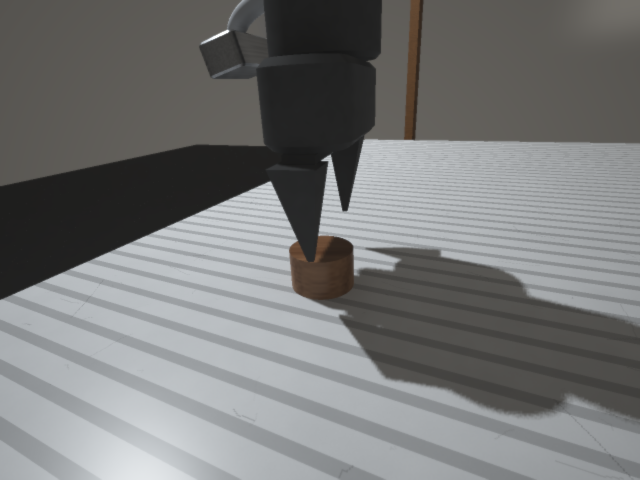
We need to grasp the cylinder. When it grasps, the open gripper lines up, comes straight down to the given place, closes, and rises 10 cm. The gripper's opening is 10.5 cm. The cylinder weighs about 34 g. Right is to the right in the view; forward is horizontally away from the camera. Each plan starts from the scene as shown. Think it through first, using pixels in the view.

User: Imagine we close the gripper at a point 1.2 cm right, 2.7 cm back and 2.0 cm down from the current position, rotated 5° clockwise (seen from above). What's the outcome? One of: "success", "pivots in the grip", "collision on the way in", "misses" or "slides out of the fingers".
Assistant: Open fingertips: (325, 306) and (365, 242)
Their height above the table: 1.3 cm
Way in: clear.
The fingers overlap it by 1.7 cm from their tips.
They meet a corner or a slope.
That's too steep for friction to hold.
Answer: slides out of the fingers

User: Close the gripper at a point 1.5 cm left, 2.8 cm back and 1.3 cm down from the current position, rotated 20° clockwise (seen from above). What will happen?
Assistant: Open fingertips: (263, 294) and (349, 239)
Their height above the table: 2.1 cm
Way in: clear.
The fingers overlap it by 1.0 cm from their tips.
Width at the pads: 4.8 cm
Once gripped, the pads press on it head-on.
Weight: about 34 g
Center of mass: (322, 265), 0.3 cm horizontally from the middle of where it's gripped
The pads can hold that.
Answer: It's held firmly, and lifts cleanly.

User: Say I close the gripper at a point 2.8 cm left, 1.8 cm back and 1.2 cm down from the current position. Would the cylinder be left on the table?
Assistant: Open fingertips: (268, 291) and (315, 231)
Their height above the table: 2.2 cm
Way in: clear.
The fingers overlap it by 0.8 cm from their tips.
They meet a corner or a slope.
That's too steep for friction to hold.
Answer: Yes

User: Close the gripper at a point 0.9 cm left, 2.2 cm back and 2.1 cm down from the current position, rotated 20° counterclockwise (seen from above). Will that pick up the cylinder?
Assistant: Open fingertips: (316, 242) and (327, 306)
Their height above the table: 1.2 cm
Way in: clear.
The fingers overlap it by 1.8 cm from their tips.
Width at the pads: 4.8 cm
Once gripped, the pads press on it head-on.
Weight: about 34 g
Center of mass: (322, 265), 0.1 cm horizontally from the middle of where it's gripped
The pads can hold that.
Answer: Yes

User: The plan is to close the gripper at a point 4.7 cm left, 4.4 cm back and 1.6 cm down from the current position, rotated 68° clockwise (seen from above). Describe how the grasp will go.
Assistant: Open fingertips: (193, 285) and (339, 271)
Their height above the table: 1.8 cm
Way in: a finger hits the cylinder at (338, 255).
Answer: A finger hits the cylinder on the way in.
